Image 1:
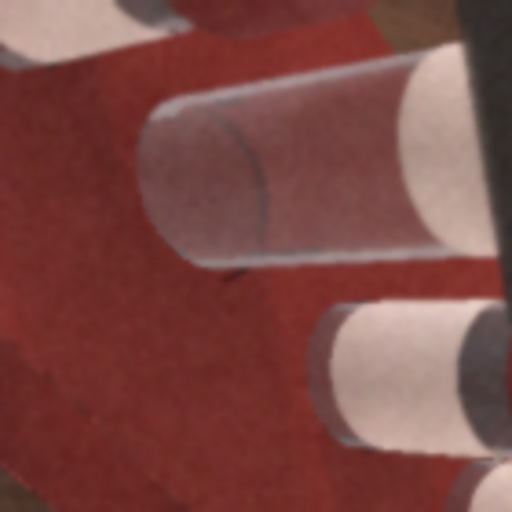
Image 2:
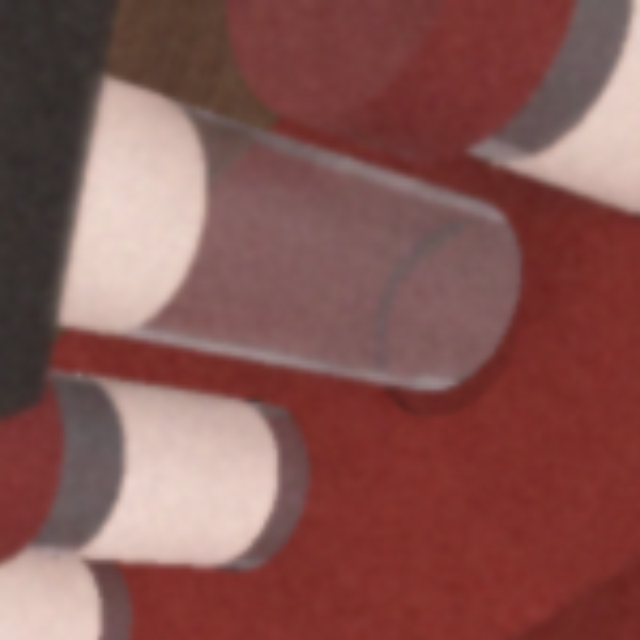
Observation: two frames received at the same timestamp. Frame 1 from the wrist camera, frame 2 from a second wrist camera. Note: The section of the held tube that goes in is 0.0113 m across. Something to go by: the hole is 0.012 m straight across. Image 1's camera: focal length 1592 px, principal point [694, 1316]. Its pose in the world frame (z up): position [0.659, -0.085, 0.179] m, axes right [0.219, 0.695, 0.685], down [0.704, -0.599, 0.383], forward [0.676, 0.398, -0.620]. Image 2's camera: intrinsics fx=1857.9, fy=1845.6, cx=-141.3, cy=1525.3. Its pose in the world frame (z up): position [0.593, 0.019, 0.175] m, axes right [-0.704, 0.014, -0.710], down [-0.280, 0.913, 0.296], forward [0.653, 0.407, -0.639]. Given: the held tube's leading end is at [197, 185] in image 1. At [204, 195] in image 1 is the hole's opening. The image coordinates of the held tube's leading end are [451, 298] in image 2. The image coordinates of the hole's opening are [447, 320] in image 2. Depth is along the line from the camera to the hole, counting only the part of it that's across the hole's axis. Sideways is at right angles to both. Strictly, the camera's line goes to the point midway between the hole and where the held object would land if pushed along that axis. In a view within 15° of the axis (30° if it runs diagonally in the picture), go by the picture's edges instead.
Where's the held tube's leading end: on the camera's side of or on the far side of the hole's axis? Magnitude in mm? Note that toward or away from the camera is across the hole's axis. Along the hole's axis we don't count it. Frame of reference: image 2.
Camera's side, 0.6 mm

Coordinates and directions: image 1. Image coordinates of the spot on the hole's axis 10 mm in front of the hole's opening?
[267, 188]

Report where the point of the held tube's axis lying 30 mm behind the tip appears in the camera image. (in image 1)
[410, 160]

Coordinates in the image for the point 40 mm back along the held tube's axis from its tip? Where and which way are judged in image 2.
[90, 207]

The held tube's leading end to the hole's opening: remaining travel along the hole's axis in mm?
1.4 mm

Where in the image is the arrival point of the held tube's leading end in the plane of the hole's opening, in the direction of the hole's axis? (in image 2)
[461, 301]

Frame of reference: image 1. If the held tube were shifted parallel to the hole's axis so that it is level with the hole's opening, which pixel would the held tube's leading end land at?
[189, 186]
